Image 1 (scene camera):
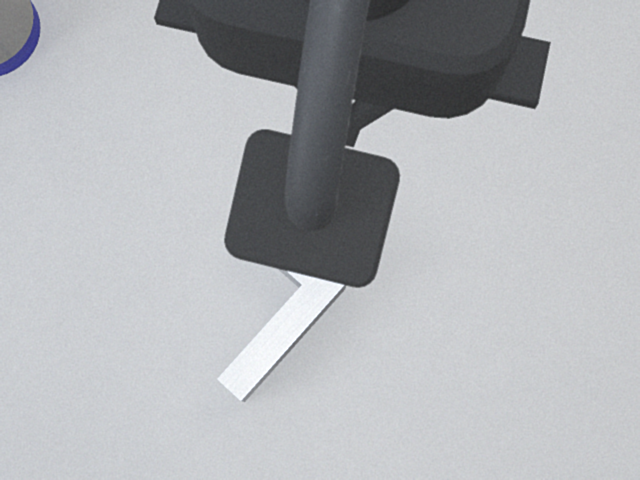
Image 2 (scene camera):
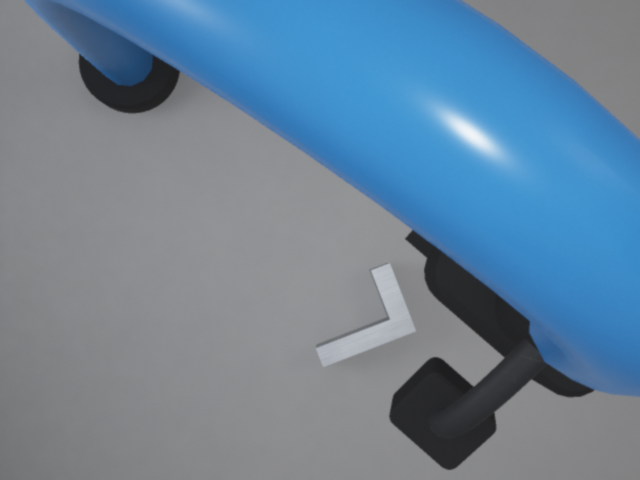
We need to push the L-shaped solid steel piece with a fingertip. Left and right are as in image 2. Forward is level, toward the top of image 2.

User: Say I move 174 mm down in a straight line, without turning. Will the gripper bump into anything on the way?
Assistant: Yes.
